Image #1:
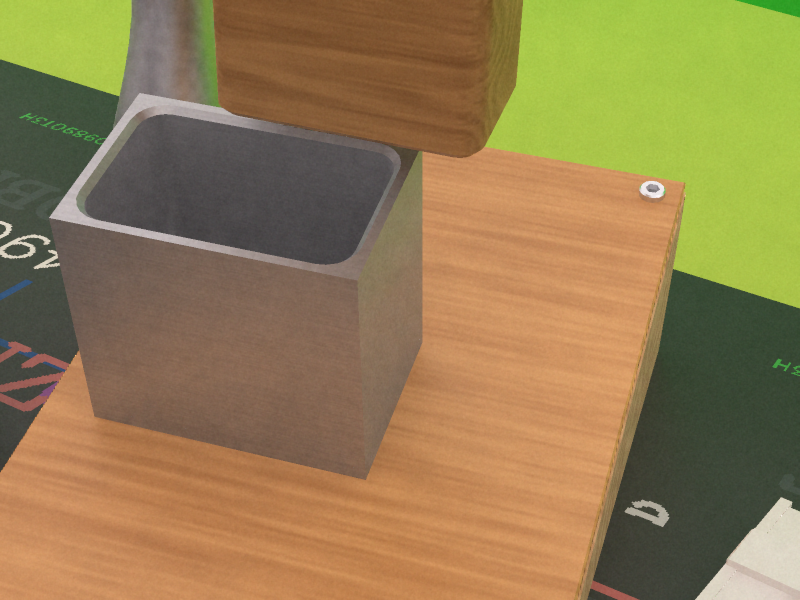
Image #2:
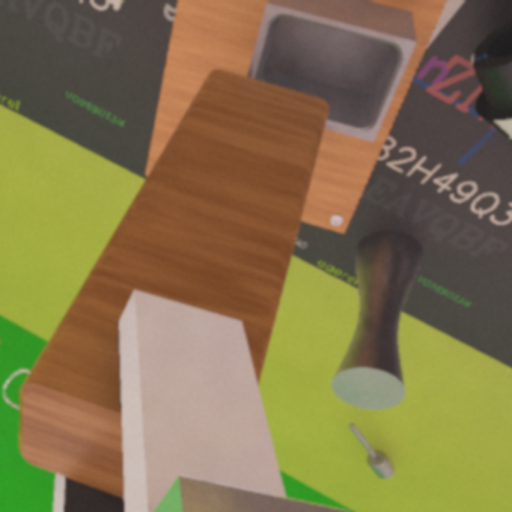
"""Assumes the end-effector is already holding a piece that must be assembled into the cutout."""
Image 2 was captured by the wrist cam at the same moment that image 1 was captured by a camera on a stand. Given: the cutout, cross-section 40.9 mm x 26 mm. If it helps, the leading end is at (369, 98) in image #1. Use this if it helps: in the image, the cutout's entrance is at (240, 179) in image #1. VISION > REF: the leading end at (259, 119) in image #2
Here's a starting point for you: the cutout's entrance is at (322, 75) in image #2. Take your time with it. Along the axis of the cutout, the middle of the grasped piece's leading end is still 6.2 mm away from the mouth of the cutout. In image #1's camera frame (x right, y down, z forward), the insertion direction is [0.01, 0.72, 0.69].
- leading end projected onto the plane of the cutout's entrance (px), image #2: (262, 113)
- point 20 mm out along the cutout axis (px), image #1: (228, 65)
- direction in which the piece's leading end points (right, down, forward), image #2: [0.31, -0.68, 0.66]
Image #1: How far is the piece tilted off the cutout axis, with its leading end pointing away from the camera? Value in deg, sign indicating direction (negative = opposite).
-6
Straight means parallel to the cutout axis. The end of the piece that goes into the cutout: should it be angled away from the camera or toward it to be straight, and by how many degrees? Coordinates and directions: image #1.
Away from the camera, 6°
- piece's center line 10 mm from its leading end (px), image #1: (370, 37)
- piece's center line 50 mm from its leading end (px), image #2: (227, 198)
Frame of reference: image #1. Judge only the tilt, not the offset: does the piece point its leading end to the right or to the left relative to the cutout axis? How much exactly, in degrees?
left, 3°
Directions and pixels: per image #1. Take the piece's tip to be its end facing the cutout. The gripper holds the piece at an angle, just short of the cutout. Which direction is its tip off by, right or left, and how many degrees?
Left, 3 degrees
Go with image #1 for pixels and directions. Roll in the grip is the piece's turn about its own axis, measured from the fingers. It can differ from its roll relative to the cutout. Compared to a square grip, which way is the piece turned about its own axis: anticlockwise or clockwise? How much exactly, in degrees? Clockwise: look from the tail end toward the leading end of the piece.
anticlockwise, 11°
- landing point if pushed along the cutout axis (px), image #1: (370, 131)
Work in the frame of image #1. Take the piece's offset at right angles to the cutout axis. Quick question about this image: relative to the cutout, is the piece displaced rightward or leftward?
It's displaced rightward.
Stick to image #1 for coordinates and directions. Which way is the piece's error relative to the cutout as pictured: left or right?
Right
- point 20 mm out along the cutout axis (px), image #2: (317, 94)
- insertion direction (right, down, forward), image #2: [0.29, -0.61, 0.74]
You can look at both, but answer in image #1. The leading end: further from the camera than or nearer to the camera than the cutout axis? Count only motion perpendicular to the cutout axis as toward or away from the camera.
further
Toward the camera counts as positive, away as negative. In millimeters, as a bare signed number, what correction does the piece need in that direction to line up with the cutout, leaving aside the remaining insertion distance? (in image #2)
16.6
